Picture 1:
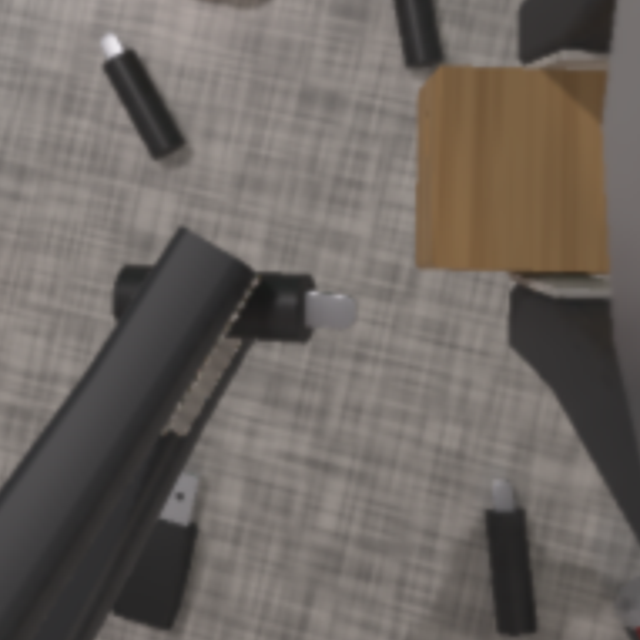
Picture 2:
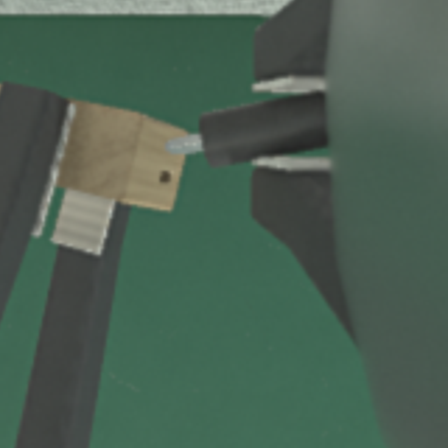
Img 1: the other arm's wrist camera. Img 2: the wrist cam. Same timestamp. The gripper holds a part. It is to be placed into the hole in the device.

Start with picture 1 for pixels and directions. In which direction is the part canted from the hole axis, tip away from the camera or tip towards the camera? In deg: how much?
23° towards
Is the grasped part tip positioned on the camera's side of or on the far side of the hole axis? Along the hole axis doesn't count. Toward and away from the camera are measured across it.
far side
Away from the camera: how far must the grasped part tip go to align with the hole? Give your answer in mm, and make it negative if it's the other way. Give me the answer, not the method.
-3
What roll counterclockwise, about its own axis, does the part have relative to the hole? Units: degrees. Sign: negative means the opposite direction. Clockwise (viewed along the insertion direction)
-7
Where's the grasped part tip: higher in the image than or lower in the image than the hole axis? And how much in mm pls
23 mm lower
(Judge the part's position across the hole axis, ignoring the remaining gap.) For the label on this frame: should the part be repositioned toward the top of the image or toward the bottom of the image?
Top
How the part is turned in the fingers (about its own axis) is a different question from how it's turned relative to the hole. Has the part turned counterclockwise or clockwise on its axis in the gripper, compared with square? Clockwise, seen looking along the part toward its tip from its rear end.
clockwise
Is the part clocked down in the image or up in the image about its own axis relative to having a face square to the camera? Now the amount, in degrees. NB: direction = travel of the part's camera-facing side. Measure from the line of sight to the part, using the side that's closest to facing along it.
Can't tell exactly from this view: somewhere between 28° up and 16° down. A closer look or another angle would help.
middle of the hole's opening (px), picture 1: [427, 134]
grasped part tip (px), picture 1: [355, 312]
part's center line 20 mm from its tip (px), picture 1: [214, 302]
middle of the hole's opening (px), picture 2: [166, 176]
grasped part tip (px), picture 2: [168, 148]
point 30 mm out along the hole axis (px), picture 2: [327, 214]
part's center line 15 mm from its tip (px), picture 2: [260, 131]
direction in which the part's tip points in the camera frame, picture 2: [-0.89, 0.18, 0.42]
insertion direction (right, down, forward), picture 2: [-0.85, -0.20, 0.48]
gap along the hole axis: 8 mm
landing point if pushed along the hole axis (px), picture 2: [123, 138]
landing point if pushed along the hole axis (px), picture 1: [418, 313]
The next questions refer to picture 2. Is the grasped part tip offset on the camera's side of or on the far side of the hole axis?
camera's side
